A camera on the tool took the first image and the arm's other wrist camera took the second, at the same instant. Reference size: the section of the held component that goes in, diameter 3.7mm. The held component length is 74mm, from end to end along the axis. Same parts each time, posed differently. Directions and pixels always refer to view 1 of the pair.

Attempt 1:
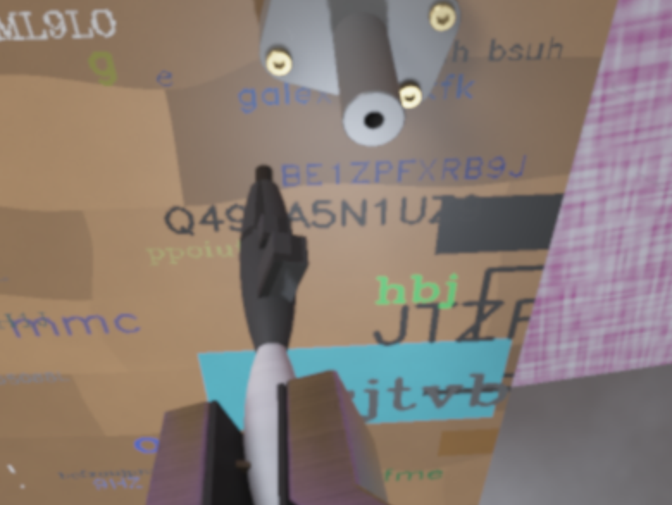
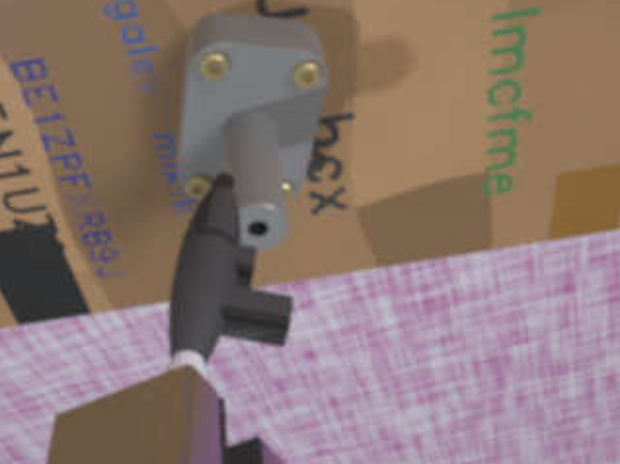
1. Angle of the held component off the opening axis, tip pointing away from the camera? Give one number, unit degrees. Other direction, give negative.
-11
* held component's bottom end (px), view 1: x=263, y=170
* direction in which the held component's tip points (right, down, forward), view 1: [-0.08, -0.85, 0.51]

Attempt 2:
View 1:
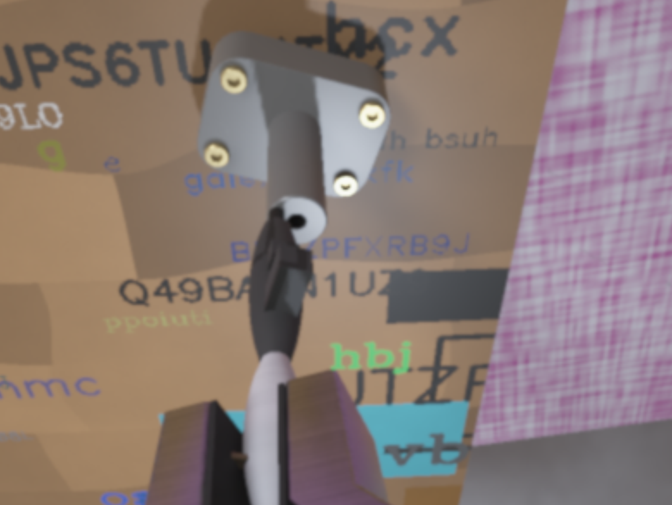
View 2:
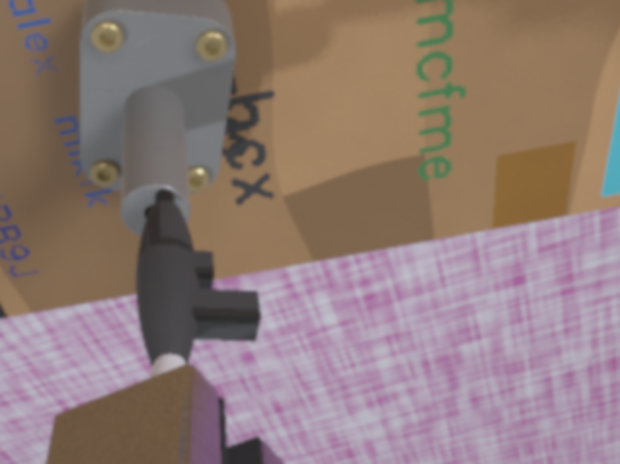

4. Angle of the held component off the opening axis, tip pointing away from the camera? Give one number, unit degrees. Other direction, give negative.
0
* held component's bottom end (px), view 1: x=276, y=213
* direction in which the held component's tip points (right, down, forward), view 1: [-0.05, -0.73, 0.68]
